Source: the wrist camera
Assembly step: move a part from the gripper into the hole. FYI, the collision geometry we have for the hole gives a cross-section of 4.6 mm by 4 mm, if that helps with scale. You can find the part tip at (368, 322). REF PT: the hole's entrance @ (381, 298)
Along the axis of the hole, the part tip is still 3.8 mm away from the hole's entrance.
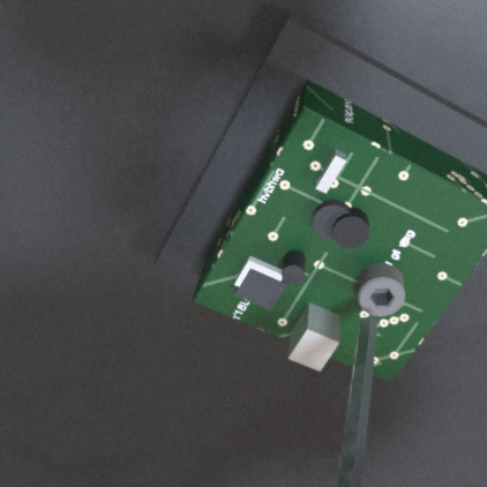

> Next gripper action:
Swing the part's back end 6° right and 3° away from the camera, pivoting on its leading end. Twist it 15° clockwise, as seen from its back end. Shift the part 3 mm right and 3 mm towards the camera. Then guide it straight in.
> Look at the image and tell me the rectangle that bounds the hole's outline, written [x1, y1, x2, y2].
[370, 289, 392, 307]
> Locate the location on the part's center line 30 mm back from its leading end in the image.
(353, 444)
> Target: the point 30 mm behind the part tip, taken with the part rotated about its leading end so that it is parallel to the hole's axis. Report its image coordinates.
(376, 449)
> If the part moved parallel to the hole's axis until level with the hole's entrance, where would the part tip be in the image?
(367, 310)
